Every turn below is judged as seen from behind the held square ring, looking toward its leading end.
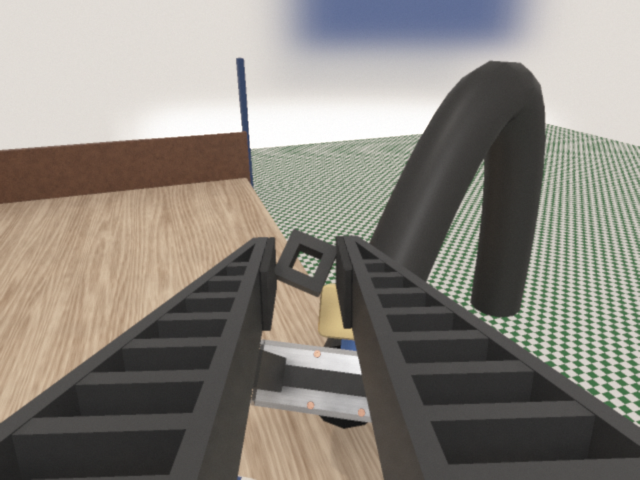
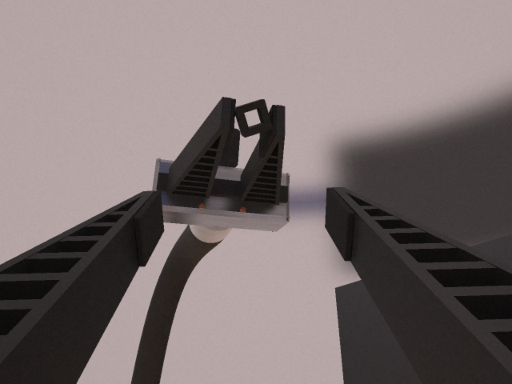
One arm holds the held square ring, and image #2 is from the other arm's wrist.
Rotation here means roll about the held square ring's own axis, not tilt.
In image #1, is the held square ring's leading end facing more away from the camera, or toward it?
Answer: away
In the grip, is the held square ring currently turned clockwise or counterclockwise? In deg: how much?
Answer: 25° clockwise
